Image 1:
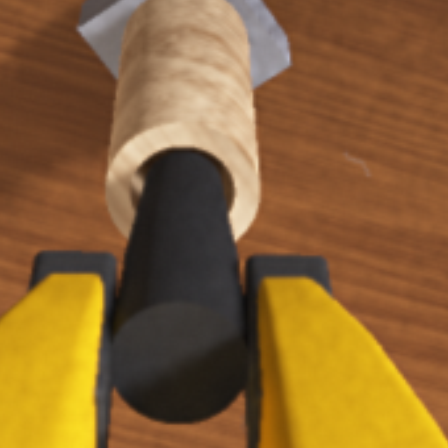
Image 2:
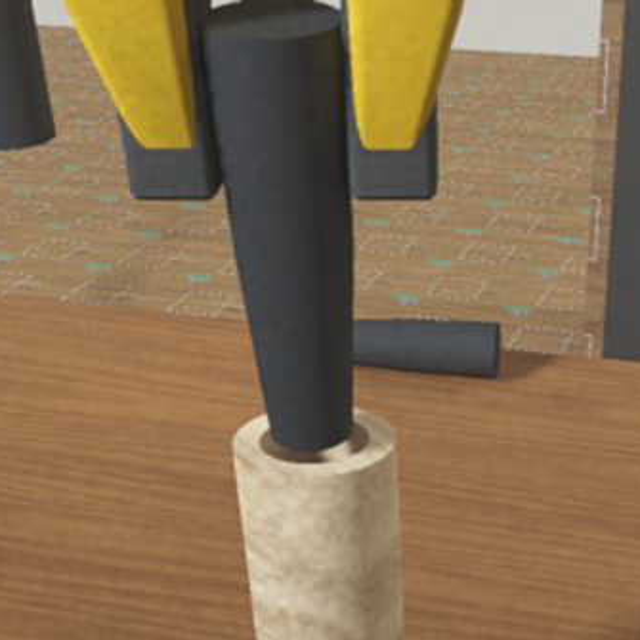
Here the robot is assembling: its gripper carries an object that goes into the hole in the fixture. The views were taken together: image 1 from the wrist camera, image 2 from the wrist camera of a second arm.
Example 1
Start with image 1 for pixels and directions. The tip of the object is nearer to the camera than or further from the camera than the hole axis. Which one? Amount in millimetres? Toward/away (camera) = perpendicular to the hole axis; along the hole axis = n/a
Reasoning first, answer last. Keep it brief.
Image 1: leading end at [183, 187], hole at [182, 193]
Image 2: leading end at [311, 430], hole at [314, 439]
Let g be the gap along the axis, d the offset away from image 1's camera, and s the offset to the right in image 1
s ≈ 0.0 mm
In image 1 it looks -0.7 mm out along the axis: 0.48 g + 0.88 d = -0.7
In image 2 it looks 1.1 mm out along the axis: 0.91 g + 0.42 d + 0.05 s = 1.1
Solving: g = 2.1 mm, d = -1.9 mm
Answer: 1.9 mm nearer

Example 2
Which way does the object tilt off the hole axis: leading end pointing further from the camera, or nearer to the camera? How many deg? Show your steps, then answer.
Leading end at [183, 187]
30 mm back along its center line: [180, 294]
If it were straight, that would be at [180, 320]
The difference has a component of 24.8 px nearer to the camera
At about 7.71 px/mm, that's 24.8 / 7.71 = 3.2 mm
Its back end leans asin(3.2 / 30) = 6° that way, so its leading end points further from the camera
Answer: 6° further

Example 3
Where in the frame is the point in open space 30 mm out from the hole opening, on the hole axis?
[180, 323]

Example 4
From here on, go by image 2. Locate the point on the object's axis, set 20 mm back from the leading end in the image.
[296, 270]

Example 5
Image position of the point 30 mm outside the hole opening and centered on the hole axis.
[293, 183]

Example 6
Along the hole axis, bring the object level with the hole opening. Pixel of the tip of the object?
[312, 446]

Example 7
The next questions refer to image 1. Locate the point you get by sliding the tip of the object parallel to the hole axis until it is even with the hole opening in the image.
[183, 180]
